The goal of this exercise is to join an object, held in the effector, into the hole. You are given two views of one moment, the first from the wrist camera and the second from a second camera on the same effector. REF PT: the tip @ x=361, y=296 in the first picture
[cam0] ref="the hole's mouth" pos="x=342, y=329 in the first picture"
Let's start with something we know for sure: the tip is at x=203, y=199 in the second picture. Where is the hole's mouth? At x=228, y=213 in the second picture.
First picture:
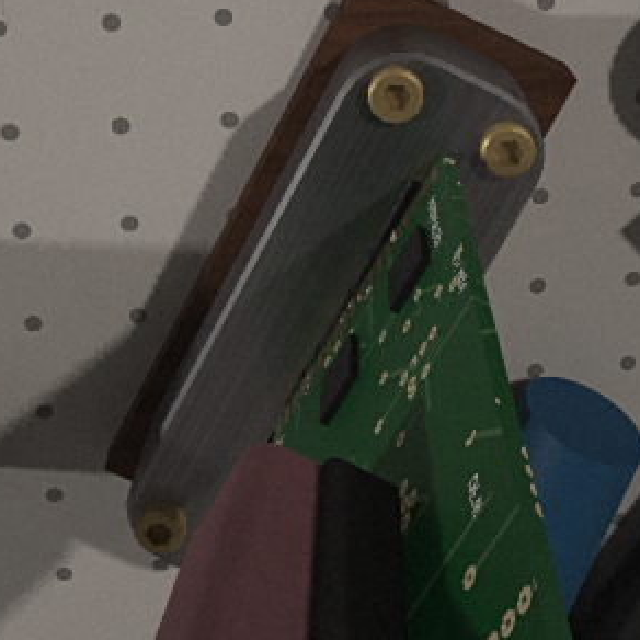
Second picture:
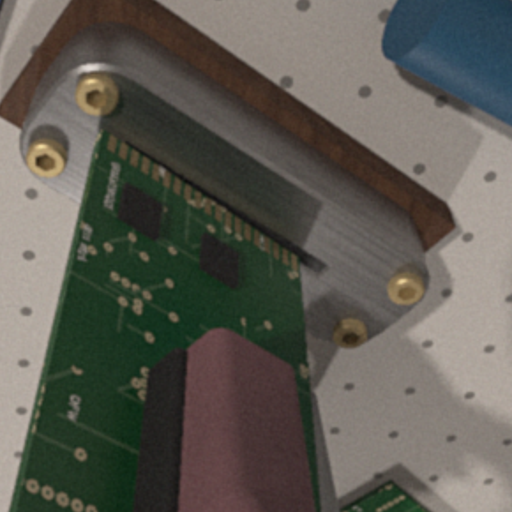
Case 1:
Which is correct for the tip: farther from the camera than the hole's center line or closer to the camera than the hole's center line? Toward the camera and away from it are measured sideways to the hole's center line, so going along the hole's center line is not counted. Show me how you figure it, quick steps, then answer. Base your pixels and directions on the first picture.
The first picture: tip at x=361, y=296, hole at x=342, y=329
The second picture: tip at x=203, y=199, hole at x=228, y=213
Let g be the gap along the axis, d the offset away from the first picture's camera, and s the offset to the right in the first picture
s ≈ 2.1 mm
In the first picture it looks -3.7 mm out along the axis: 0.52 g + 0.85 d - 0.01 s = -3.7
In the second picture it looks -3.9 mm across the axis (right is positive): 0.98 d + 0.19 s = -3.9
Solving: g = 0.1 mm, d = -4.4 mm
So: closer
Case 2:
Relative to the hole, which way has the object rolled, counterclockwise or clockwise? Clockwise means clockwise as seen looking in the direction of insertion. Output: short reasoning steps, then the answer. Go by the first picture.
Across its tip, its midline runs from x=355, y=292 to x=367, y=299
Matched to the hole, that would run from x=355, y=293 to x=368, y=298
So it's rolled about 2° clockwise
So: clockwise
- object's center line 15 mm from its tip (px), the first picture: x=361, y=373
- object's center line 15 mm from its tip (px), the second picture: x=200, y=264
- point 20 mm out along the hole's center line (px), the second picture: x=227, y=303
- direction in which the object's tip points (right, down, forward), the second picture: [0.00, -0.61, 0.79]
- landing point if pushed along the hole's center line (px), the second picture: x=203, y=198
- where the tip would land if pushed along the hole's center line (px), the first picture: x=361, y=295
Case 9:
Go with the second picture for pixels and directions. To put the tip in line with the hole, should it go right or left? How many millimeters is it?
4.0 mm right
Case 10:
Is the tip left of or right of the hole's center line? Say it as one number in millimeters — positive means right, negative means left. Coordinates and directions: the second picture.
-4.0
